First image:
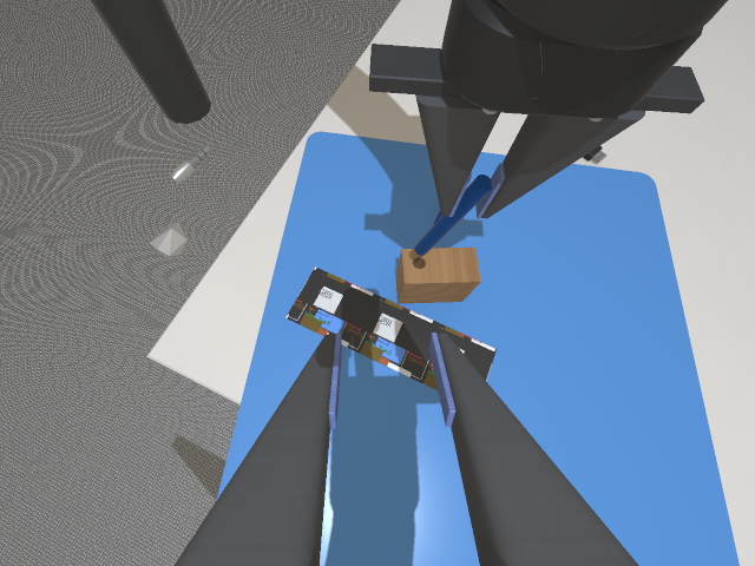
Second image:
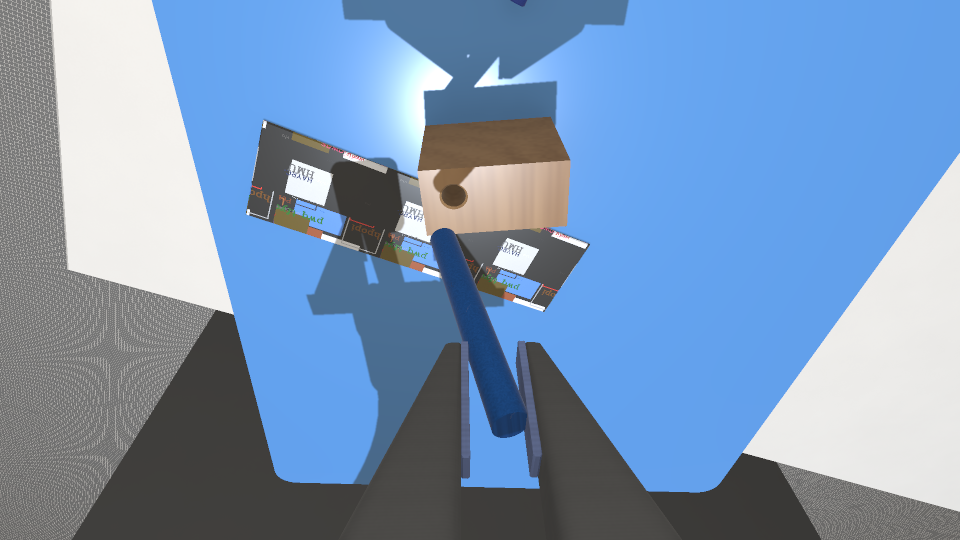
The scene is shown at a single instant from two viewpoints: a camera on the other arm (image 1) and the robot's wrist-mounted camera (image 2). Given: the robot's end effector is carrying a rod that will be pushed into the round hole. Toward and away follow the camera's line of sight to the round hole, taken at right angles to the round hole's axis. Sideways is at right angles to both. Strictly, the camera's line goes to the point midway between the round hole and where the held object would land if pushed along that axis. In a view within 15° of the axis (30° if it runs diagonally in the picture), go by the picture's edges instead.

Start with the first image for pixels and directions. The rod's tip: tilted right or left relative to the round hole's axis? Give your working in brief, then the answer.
Tip at [420, 249]
50 mm back along its center line: [453, 215]
If it were straight, that would be at [435, 211]
The difference has a component of 18.8 px right
At about 1.71 px/mm, that's 18.8 / 1.71 = 11.0 mm
Its rear end leans asin(11.0 / 50) = 13° that way, so its tip points left
=> Left

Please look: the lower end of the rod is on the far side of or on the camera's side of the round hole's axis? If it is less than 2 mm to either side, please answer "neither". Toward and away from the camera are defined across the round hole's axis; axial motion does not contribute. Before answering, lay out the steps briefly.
The first image: tip at [420, 249], round hole at [419, 262]
The second image: tip at [443, 239], round hole at [453, 196]
Let g be the gap along the axis, d the offset away from the first image's camera, and s the offset to the right in the first image
s ≈ -2.5 mm
In the first image it looks 9.1 mm out along the axis: 0.44 g + 0.9 d + 0.01 s = 9.1
In the second image it looks 15.8 mm out along the axis: 0.46 g - 0.85 d + 0.27 s = 15.8
Solving: g = 28.7 mm, d = -3.9 mm
=> Camera's side
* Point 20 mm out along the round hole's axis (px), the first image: [423, 251]
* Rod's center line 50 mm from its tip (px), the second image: [477, 331]
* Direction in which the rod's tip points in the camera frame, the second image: [-0.26, -0.59, 0.76]
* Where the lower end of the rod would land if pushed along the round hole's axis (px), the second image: [445, 202]
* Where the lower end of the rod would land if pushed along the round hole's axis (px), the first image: [414, 265]

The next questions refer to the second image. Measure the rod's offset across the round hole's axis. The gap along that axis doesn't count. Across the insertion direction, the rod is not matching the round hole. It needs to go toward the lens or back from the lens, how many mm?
Toward the lens, 3.0 mm.

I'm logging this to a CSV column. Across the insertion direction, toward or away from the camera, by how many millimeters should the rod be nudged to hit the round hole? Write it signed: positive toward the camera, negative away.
3.0
